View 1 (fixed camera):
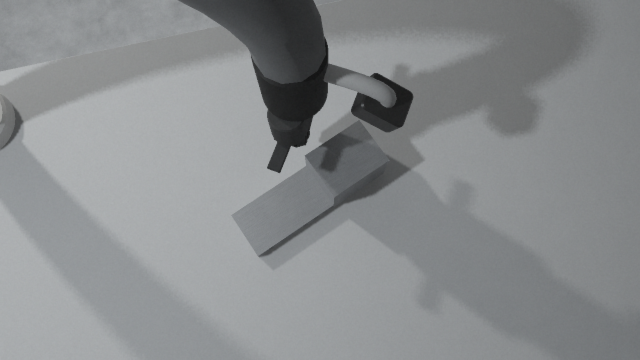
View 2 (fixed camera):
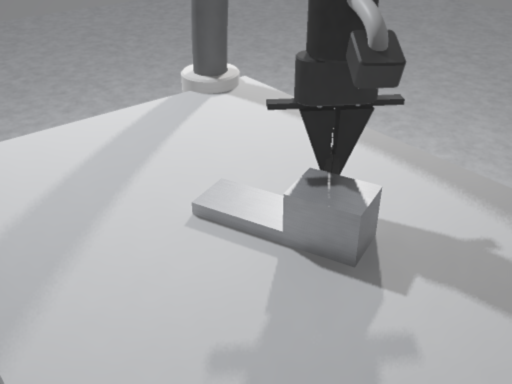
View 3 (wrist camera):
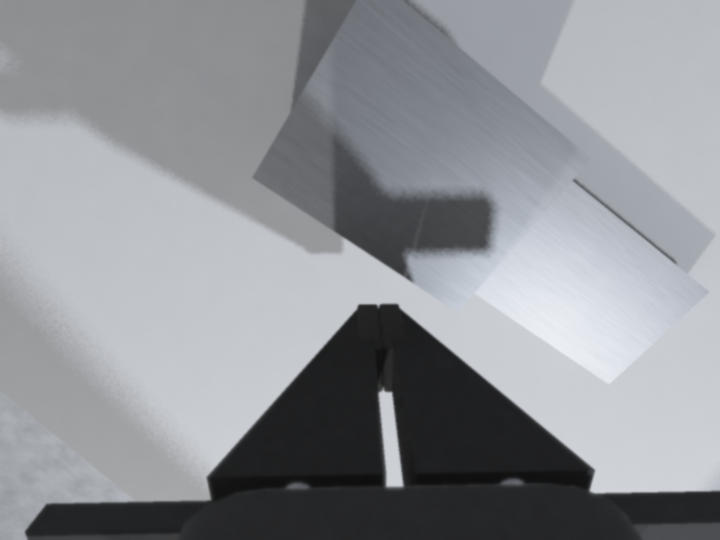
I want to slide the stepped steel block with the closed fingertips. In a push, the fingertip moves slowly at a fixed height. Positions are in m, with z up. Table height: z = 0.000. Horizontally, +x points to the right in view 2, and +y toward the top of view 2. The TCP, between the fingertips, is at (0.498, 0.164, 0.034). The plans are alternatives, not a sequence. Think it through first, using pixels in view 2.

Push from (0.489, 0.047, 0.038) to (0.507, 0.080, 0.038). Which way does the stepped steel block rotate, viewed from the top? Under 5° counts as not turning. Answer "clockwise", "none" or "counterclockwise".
Center of mass: (307, 213)
Path: (334, 245) to (352, 222)
Looking along the push, its line passes 0.047 m right of the center of mass.
Pushing on the right turns it counterclockwise.
Answer: counterclockwise

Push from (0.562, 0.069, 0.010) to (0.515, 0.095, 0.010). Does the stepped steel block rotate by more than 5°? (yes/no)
Center of mass: (307, 213)
Path: (415, 257) to (355, 238)
The line of the push goes through the center of mass.
That leaves almost no lever to turn it.
Answer: no

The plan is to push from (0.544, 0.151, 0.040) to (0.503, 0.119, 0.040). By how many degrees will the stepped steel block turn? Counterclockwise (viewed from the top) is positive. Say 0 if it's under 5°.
Center of mass: (307, 213)
Path: (379, 177) to (340, 194)
Looking along the push, its line passes 0.017 m left of the center of mass.
Pushing on the left turns it clockwise.
Answer: -12

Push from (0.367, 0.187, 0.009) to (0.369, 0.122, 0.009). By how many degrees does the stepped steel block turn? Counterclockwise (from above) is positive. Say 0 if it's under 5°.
Center of mass: (307, 213)
Path: (197, 186) to (193, 221)
Looking along the push, its line passes 0.106 m right of the center of mass.
Pushing on the right turns it counterclockwise.
Answer: 22
